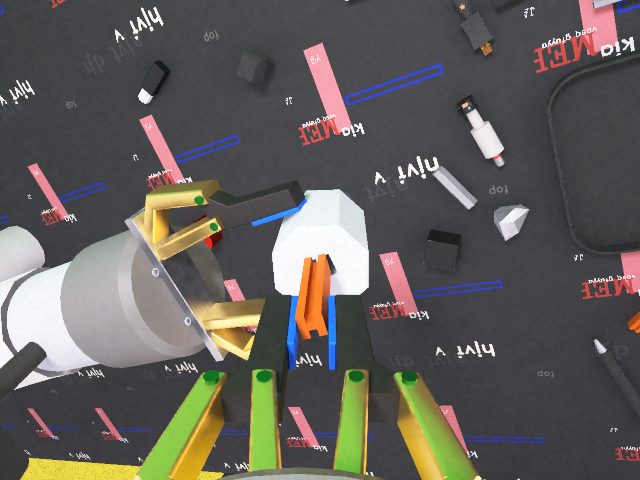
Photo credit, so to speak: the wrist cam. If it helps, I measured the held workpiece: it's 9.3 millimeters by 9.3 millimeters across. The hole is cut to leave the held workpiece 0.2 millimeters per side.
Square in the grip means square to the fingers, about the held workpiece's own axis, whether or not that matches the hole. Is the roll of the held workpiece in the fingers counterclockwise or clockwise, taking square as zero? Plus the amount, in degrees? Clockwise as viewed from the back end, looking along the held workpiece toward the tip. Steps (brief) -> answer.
Across its tip, its midline runs from (307, 267) to (328, 262)
Square in the fingers, that would run from (306, 264) to (328, 265)
So it's rolled about 15° counterclockwise
Answer: 15° counterclockwise
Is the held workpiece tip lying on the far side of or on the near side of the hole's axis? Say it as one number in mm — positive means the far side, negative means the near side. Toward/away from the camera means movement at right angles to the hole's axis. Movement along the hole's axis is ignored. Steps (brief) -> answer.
Tip at (317, 265), hole at (323, 267)
Gap along the axis ≈ 0.2 mm
Pushed straight in, it lands at (317, 264)
Its miss has a component of 2.1 px to the near side
Scale that way ≈ 2.08 px/mm
Offset = 2.1 / 2.08 = 1.0 mm
Answer: -1.0
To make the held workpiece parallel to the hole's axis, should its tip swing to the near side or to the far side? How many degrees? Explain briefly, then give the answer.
If it were straight, the held workpiece would be seen about 26° from end-on
It's seen about 27° from end-on
Its back end leans 27 - 26 = 1° to the far side, so its tip points to the near side
Answer: 1° to the far side
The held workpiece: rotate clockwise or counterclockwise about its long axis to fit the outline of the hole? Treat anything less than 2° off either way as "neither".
Counterclockwise
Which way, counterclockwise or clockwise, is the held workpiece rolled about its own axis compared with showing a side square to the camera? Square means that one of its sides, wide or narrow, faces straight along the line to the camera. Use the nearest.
Counterclockwise
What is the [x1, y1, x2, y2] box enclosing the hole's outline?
[309, 254, 336, 280]
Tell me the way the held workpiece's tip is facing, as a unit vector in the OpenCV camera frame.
[0.04, -0.41, 0.91]
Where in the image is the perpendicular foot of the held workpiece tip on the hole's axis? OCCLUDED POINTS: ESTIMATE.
(322, 267)
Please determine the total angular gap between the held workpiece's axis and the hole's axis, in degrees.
1
